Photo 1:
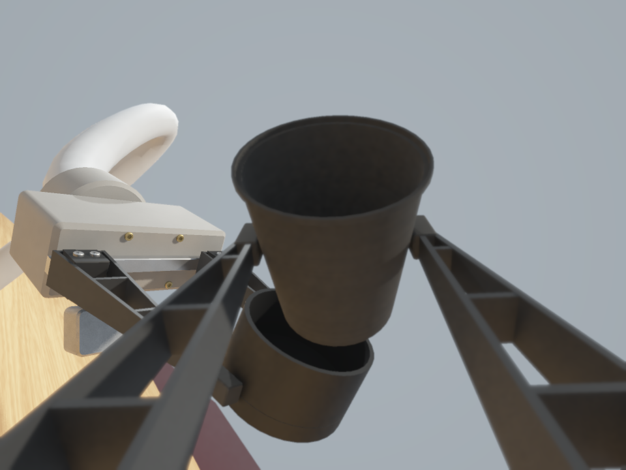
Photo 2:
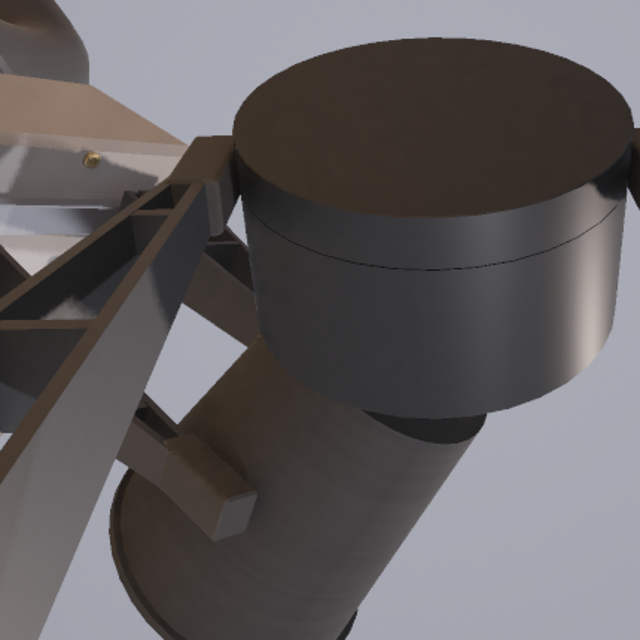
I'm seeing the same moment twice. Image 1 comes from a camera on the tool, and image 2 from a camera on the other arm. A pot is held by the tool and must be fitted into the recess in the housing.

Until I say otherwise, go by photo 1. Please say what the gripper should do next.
Swing the pot's back end 19° to the right and 30° away from the viewer, pivoting on its leading end. Move the pot 4.8 mm to the left and 11.7 mm away from the viewer. Then slide it straight in.
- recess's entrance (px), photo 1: x=310, y=326
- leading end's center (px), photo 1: x=337, y=299
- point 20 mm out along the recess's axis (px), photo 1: x=329, y=287
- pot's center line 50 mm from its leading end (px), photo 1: x=332, y=191
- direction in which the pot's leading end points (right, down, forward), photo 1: [0.06, 0.76, 0.65]
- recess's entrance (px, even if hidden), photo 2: x=435, y=291
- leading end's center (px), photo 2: x=395, y=352
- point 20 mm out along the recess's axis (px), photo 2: x=436, y=381
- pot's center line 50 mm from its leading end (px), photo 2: x=266, y=514
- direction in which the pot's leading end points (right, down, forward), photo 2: [0.55, -0.74, -0.38]
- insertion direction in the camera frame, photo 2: [-0.02, -0.86, -0.51]
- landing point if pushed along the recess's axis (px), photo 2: x=391, y=258
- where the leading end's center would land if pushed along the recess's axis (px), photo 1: x=315, y=344
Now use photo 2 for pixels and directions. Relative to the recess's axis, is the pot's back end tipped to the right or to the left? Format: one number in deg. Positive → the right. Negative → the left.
-35
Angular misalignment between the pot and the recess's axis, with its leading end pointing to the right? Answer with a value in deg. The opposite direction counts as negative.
35
